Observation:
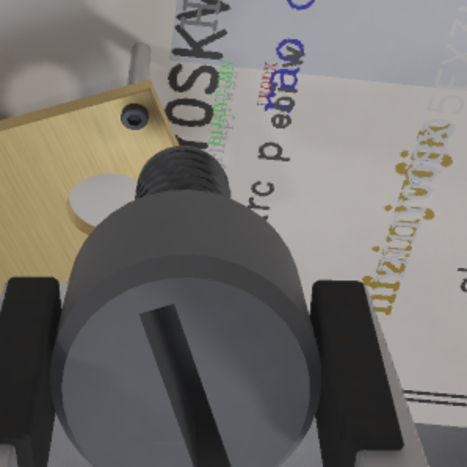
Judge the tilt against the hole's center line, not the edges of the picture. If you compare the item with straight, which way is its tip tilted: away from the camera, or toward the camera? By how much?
Away from the camera, 15 degrees

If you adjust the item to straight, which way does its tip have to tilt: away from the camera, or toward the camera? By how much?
Toward the camera, 15 degrees

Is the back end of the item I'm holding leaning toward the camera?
Yes.

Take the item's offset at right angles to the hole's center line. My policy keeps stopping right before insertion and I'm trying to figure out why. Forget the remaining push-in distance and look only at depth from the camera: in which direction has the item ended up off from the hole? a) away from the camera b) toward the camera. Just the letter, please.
b

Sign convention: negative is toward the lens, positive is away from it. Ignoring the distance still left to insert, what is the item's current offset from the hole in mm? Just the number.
-20.8

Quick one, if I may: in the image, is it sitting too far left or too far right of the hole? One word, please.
right

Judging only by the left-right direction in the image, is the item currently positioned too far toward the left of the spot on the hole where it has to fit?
No
